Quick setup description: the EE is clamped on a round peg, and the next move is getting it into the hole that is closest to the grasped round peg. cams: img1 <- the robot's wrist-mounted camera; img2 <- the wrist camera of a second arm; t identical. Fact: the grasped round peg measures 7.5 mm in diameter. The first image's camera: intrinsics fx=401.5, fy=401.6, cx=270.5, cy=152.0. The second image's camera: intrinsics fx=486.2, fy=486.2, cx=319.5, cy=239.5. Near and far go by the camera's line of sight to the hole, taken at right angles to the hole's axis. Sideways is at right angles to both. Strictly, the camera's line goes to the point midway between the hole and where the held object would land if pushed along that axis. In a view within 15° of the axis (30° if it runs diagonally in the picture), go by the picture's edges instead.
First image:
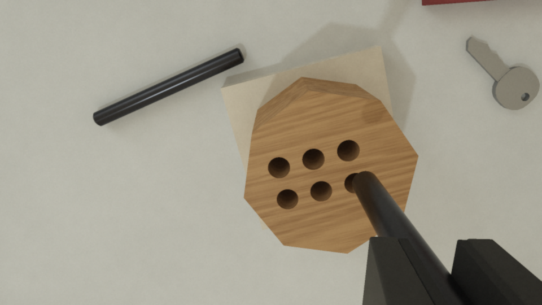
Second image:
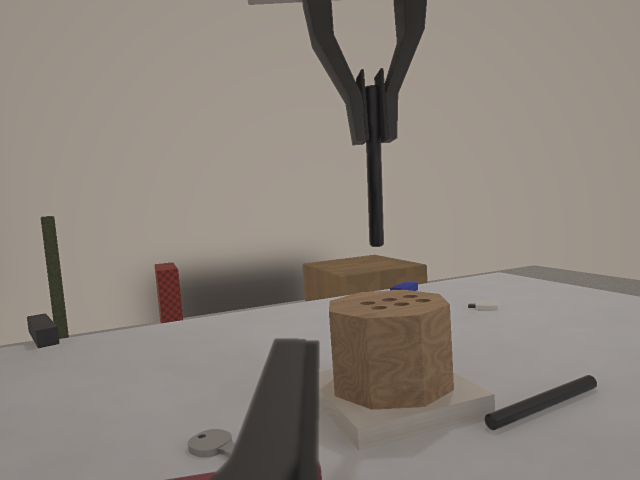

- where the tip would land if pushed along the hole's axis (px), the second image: (380, 307)
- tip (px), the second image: (376, 246)
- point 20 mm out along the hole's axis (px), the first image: (359, 168)
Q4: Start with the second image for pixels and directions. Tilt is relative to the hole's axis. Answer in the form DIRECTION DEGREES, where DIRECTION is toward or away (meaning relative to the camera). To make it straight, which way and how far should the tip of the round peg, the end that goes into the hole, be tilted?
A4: toward 3
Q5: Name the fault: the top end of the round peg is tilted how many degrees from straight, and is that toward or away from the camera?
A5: 3 degrees toward the camera
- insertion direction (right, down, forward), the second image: [0.07, 0.99, 0.09]
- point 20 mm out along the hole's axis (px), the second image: (376, 269)
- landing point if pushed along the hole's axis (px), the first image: (346, 151)
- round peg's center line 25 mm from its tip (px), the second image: (375, 196)
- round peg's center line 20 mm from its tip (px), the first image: (380, 208)
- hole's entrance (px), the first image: (348, 150)
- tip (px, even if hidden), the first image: (364, 182)
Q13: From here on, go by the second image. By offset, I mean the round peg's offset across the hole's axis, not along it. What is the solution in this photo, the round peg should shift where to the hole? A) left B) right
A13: A
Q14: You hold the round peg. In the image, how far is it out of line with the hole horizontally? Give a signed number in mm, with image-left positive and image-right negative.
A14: -0.8 mm
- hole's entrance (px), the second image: (378, 307)
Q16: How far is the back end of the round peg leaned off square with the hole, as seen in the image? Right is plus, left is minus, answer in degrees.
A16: 2°
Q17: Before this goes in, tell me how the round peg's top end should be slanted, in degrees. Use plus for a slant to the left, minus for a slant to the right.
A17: +2°
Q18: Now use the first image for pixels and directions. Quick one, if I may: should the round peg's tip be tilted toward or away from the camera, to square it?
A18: Toward
